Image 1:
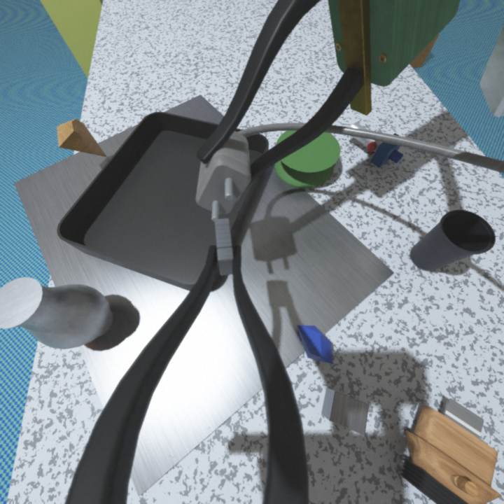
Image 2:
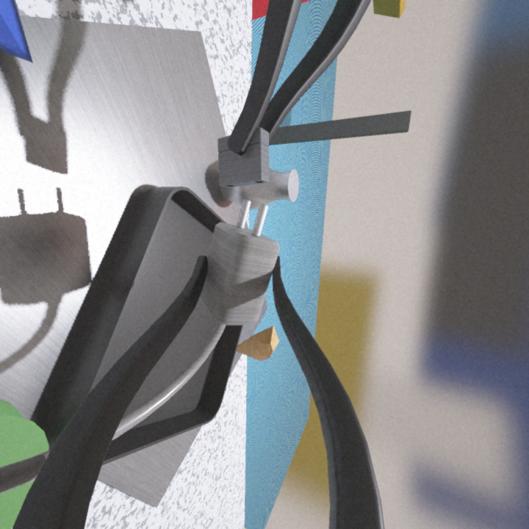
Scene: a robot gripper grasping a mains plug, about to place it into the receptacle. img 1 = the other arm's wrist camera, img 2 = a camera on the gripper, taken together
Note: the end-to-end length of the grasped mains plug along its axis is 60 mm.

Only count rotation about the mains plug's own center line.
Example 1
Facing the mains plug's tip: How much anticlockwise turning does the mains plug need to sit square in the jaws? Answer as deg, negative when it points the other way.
-31

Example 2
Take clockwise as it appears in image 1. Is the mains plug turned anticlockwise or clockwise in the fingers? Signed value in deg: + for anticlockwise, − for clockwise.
31

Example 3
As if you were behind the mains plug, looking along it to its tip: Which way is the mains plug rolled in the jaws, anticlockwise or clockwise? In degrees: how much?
31 degrees clockwise

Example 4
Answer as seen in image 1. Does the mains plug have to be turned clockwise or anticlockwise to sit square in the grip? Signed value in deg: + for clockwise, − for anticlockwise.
31
